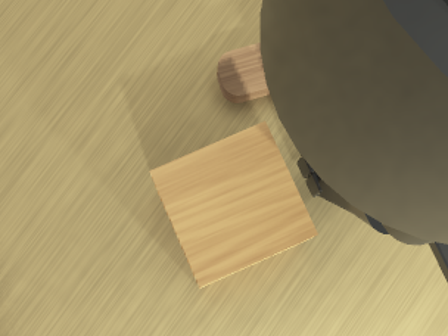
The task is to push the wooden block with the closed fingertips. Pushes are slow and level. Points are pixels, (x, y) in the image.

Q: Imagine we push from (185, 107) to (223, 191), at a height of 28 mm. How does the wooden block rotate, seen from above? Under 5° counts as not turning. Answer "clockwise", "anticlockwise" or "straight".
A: straight
